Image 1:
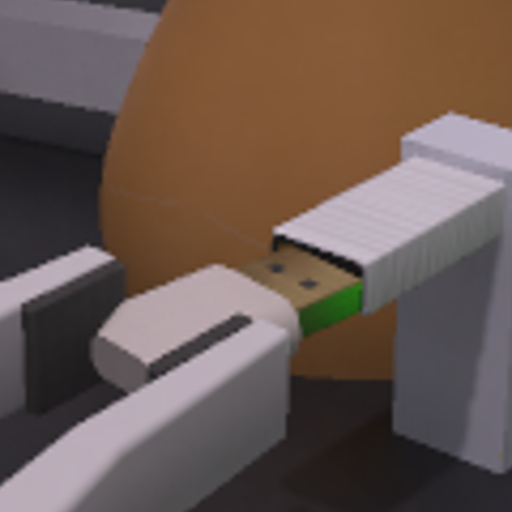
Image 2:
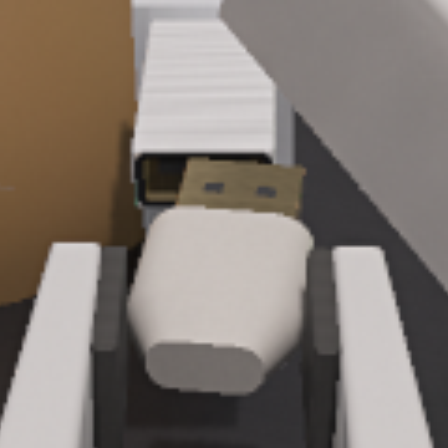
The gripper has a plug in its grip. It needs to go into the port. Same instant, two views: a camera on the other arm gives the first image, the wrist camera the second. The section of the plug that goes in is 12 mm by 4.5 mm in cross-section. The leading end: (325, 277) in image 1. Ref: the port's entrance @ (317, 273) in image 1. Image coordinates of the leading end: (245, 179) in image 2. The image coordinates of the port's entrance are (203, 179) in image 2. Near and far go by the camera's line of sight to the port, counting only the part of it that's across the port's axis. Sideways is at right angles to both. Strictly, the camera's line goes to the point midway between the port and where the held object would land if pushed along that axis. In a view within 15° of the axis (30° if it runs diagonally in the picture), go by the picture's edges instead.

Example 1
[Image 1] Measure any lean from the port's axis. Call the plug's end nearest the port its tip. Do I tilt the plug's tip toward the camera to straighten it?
No.
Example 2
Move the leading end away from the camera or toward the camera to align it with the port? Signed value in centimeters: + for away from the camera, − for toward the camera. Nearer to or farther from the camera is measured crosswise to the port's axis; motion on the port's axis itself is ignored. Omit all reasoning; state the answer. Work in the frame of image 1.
+0.5
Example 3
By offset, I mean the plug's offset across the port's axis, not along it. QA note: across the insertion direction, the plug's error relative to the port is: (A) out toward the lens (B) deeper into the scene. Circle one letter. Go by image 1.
A
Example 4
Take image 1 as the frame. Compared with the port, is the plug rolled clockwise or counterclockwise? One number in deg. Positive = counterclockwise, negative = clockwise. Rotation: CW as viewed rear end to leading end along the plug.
-2
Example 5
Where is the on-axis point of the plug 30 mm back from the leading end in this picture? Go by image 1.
(134, 362)
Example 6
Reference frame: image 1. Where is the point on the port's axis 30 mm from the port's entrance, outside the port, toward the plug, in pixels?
(149, 364)
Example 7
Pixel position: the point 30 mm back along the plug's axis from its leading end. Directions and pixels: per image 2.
(207, 354)
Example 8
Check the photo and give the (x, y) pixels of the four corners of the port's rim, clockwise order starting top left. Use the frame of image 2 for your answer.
(143, 158), (262, 158), (263, 199), (145, 199)
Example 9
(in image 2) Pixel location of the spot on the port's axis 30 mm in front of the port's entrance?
(191, 350)
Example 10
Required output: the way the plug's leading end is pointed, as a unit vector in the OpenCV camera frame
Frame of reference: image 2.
[0.12, -0.56, 0.82]
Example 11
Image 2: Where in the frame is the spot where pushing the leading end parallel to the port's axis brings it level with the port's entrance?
(246, 159)
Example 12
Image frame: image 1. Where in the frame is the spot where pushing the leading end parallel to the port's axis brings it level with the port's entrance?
(347, 265)
